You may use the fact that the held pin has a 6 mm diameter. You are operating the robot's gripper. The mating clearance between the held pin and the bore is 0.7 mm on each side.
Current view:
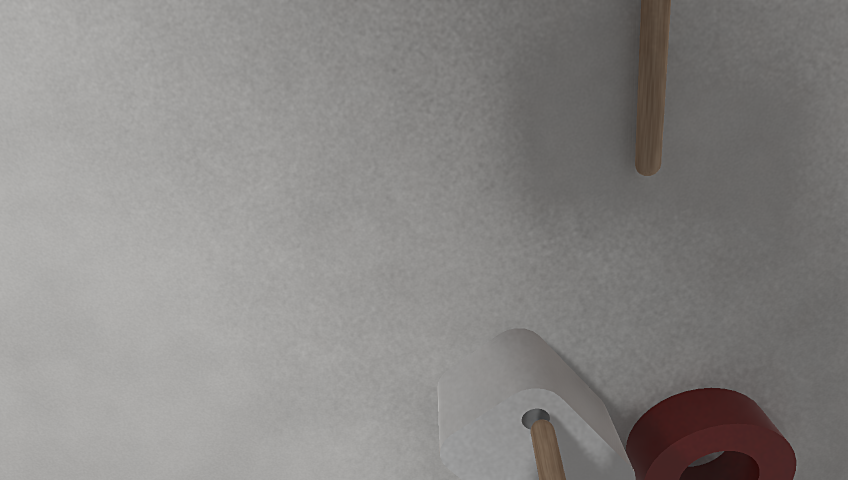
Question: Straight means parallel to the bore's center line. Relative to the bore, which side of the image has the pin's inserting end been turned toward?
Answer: Right

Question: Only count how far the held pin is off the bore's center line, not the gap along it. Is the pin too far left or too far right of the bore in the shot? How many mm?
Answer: Right, 1 mm

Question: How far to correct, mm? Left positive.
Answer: 1 mm

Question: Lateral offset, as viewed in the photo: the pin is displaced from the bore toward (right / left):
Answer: Right

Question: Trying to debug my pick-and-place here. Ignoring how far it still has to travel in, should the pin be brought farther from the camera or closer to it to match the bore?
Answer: Farther

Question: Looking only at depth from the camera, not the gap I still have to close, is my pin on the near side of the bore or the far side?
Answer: It's on the near side.

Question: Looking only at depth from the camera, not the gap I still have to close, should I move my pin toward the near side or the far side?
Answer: Toward the far side.

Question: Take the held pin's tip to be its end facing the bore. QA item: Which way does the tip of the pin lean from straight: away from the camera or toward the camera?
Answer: The tip leans 9° toward the camera.

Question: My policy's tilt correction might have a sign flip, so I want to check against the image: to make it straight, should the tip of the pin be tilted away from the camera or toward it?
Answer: The tip should be tilted away from the camera.
